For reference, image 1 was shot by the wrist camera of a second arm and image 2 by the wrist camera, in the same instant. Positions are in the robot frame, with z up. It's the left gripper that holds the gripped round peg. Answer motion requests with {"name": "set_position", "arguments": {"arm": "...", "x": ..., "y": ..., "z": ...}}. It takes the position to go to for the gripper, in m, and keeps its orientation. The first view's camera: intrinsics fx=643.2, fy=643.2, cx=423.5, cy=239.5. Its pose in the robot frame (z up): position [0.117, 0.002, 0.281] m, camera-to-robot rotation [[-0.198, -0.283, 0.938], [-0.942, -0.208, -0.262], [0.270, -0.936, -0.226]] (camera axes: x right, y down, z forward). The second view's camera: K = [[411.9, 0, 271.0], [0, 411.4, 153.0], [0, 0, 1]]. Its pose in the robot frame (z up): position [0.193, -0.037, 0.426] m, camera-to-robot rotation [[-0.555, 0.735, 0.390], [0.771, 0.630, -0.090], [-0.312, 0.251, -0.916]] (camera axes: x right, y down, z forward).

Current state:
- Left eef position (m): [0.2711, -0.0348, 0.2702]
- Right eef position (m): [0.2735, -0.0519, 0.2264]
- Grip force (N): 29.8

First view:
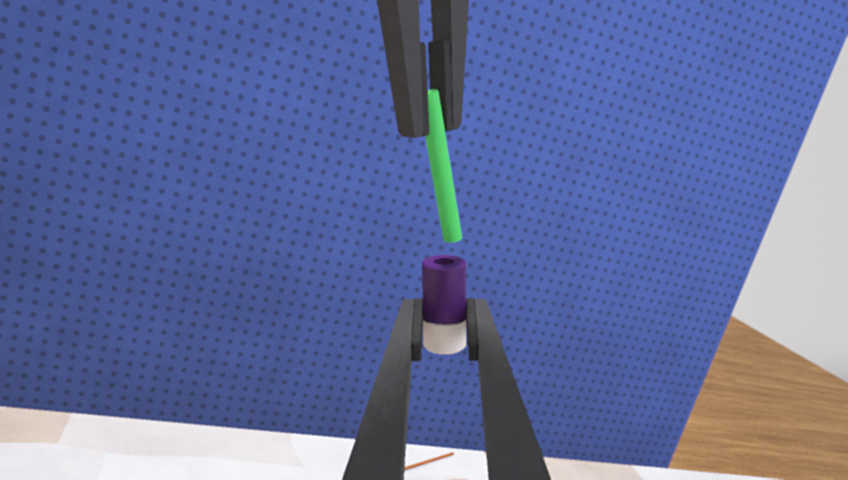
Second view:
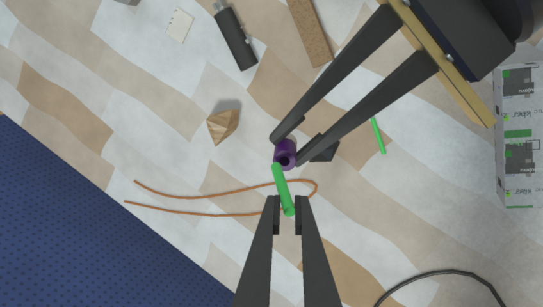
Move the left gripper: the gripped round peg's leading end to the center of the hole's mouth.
{"name": "set_position", "arguments": {"arm": "left", "x": 0.2686, "y": -0.0335, "z": 0.2643}}
